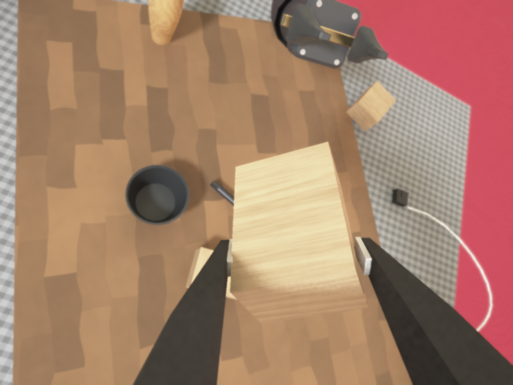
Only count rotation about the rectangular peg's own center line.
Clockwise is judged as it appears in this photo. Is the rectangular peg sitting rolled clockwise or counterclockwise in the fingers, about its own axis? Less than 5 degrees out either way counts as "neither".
Counterclockwise
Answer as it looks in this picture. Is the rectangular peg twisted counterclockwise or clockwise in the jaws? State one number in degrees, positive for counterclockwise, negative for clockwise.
+20
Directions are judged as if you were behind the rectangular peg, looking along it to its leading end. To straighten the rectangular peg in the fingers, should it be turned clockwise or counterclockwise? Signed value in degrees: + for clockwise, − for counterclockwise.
+20
